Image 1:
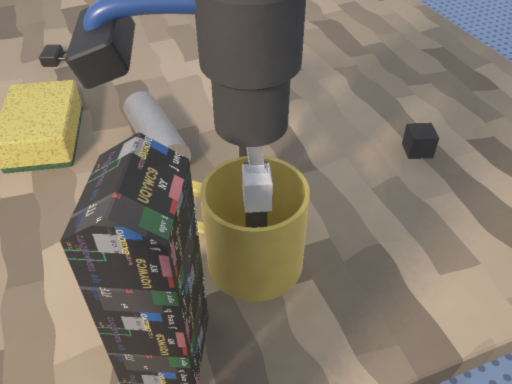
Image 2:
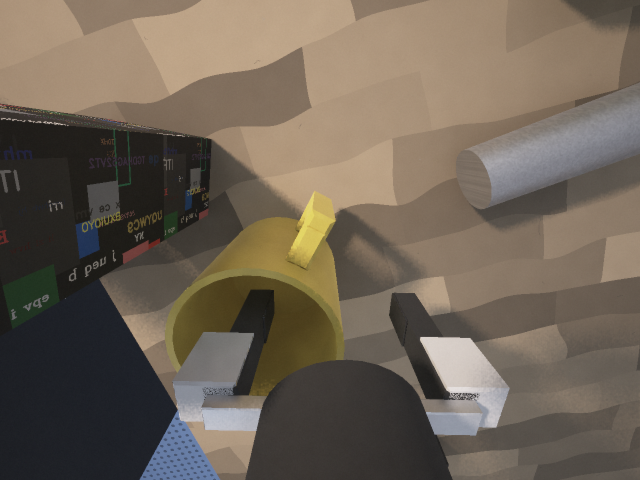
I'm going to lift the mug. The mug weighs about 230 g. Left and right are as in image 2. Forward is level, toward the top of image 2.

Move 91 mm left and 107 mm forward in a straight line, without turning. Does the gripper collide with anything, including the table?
Yes.
